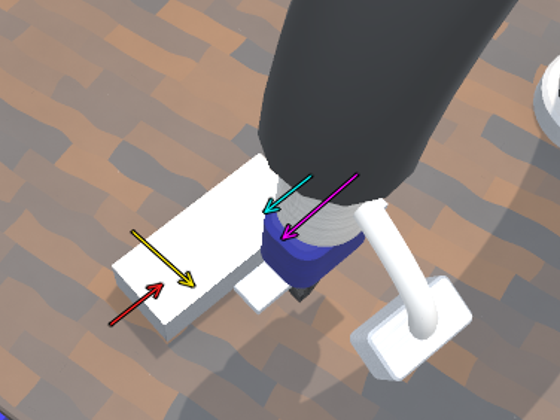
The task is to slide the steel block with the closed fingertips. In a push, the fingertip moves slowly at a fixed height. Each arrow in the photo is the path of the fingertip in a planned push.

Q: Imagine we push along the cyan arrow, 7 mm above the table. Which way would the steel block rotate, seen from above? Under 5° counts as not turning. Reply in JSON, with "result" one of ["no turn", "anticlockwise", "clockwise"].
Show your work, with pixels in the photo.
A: The push goes from (310, 176) to (265, 211).
In the photo, it goes mostly left.
The center of mass is at (214, 245). Projected to the push's height, it's at (214, 251).
The push's line passes through the center of mass.
Pushing left, through the center of mass, slides it with almost no turn.
Answer: {"result": "no turn"}
